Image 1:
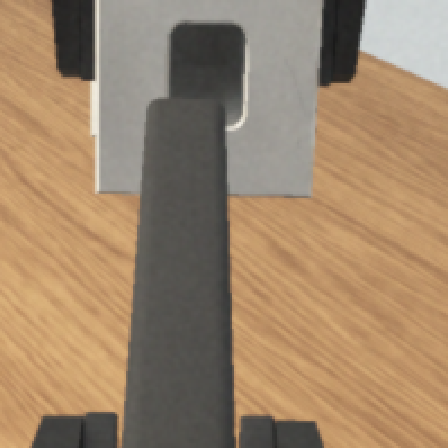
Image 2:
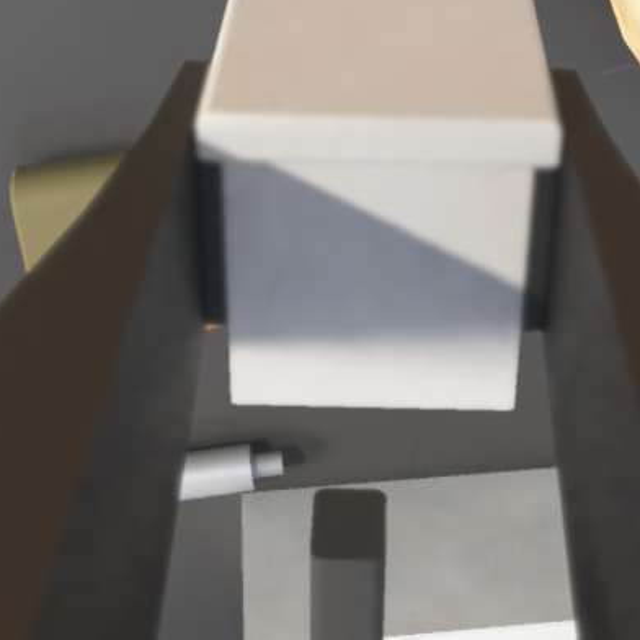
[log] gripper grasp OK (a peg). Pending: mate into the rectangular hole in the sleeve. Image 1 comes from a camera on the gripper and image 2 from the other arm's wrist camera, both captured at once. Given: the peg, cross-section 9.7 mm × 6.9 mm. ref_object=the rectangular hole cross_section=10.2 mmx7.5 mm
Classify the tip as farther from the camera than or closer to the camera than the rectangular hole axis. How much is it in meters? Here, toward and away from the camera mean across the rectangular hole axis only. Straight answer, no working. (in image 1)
0.0000 m
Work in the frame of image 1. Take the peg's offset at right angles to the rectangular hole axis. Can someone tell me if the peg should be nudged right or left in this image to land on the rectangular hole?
It should be nudged right.
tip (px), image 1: (185, 152)
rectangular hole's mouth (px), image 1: (206, 76)
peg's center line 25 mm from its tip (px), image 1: (182, 257)
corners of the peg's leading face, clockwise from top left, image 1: (146, 97), (226, 99), (222, 205), (145, 203)
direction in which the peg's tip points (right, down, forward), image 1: [0.02, -0.52, 0.85]
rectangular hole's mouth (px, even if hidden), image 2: (374, 320)
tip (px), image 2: (349, 523)
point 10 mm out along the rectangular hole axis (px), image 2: (372, 413)
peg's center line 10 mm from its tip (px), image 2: (348, 601)
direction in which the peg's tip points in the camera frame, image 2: [0.02, -0.87, -0.50]
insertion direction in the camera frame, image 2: [0.02, -0.87, -0.50]
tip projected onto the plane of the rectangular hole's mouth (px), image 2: (351, 319)
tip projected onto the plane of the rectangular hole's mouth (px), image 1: (186, 76)
